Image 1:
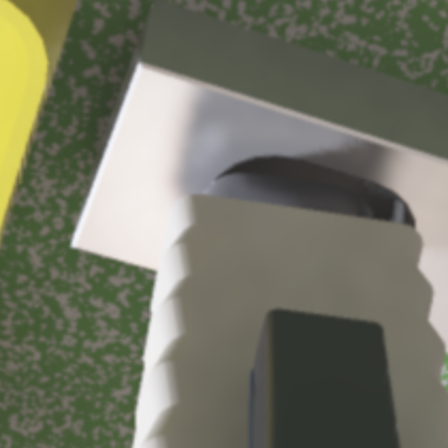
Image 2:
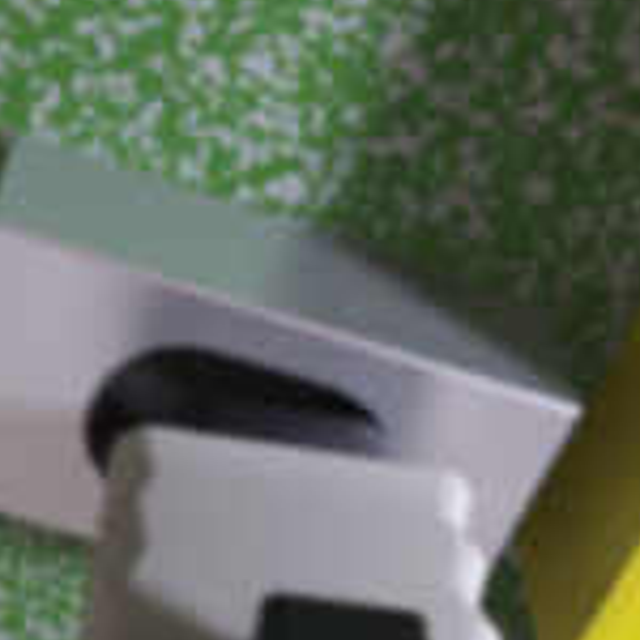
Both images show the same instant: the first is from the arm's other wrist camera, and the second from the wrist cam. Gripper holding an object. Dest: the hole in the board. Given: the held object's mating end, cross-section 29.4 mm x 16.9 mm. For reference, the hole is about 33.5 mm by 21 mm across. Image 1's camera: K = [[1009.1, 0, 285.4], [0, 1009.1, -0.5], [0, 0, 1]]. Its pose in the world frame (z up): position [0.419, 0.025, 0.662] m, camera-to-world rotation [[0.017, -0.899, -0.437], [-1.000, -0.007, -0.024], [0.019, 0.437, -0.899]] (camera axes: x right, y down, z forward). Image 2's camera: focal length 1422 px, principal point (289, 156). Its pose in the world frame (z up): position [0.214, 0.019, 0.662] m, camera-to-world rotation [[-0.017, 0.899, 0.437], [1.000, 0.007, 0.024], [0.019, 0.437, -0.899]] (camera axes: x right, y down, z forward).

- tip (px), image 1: (284, 219)
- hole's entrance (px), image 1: (310, 225)
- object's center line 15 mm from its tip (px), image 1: (285, 283)
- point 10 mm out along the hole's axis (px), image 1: (312, 266)
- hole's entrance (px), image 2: (236, 446)
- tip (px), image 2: (274, 464)
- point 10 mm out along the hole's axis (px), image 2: (235, 504)
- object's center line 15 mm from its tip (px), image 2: (275, 554)
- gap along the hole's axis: 0.9 mm
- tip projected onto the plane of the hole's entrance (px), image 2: (274, 459)
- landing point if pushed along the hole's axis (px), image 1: (283, 216)

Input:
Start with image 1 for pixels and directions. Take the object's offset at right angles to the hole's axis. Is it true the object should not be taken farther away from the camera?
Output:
No

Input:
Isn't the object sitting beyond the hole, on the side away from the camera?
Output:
No

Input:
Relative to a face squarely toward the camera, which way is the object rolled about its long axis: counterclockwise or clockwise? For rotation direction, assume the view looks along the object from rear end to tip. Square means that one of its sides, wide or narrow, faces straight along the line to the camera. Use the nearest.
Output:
clockwise

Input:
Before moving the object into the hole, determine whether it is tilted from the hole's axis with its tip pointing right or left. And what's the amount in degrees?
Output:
0 deg

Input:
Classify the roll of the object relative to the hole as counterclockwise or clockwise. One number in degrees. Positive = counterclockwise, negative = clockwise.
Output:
+10

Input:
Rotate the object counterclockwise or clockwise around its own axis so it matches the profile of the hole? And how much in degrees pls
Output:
10 deg clockwise

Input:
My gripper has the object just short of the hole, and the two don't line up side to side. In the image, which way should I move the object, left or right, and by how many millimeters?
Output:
Right, 4.2 mm
